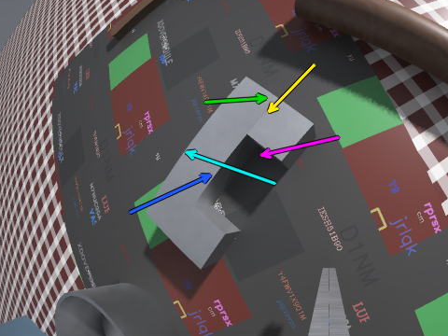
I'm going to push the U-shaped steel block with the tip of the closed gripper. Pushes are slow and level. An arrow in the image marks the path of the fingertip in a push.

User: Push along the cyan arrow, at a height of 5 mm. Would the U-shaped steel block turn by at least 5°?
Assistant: Yes.
